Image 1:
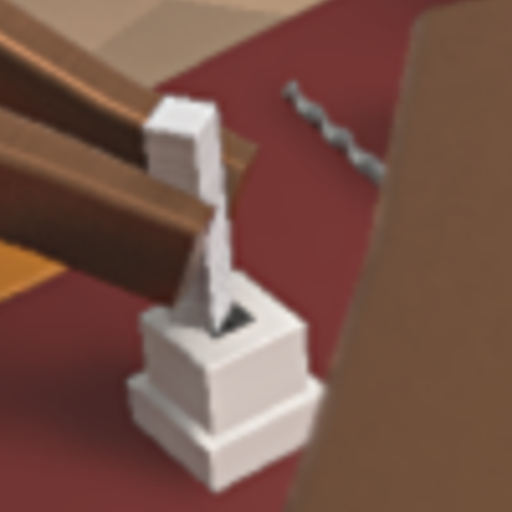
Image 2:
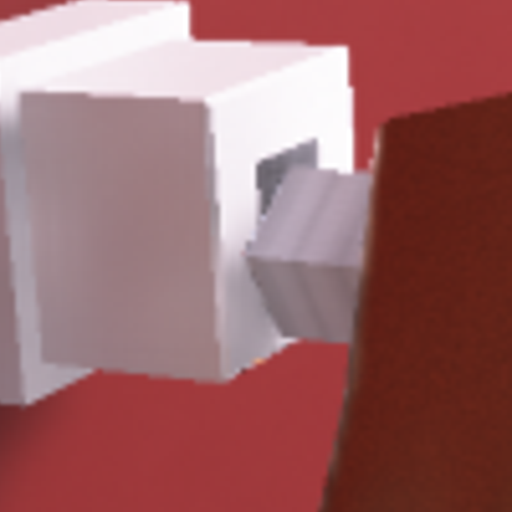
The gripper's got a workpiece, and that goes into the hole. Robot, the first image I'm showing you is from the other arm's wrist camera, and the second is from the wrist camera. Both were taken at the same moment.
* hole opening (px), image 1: [221, 317]
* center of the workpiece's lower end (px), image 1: [201, 314]
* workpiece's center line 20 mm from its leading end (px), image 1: [189, 202]
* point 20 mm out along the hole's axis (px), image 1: [211, 202]
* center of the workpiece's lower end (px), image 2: [280, 250]
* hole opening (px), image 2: [291, 209]
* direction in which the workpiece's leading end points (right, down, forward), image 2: [-0.93, -0.09, 0.36]
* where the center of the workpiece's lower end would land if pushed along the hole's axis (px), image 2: [275, 250]
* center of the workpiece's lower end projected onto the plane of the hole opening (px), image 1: [201, 316]
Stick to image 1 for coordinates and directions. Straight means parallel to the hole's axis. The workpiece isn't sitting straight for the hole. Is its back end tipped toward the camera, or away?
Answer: Toward
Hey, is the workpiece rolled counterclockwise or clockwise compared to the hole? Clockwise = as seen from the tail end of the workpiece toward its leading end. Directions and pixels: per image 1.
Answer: counterclockwise
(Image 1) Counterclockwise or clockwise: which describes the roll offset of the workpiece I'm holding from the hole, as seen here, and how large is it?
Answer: Counterclockwise, 33°.
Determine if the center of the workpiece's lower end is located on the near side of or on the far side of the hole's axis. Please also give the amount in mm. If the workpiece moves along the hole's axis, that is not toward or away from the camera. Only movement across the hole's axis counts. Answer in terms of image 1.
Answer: far side, 0.8 mm
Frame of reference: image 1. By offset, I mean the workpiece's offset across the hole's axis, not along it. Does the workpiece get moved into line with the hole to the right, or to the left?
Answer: right
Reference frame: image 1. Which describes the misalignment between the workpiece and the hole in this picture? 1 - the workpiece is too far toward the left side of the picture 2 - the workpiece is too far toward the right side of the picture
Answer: 1
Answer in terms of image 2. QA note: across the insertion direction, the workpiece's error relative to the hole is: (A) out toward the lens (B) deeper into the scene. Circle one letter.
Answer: A
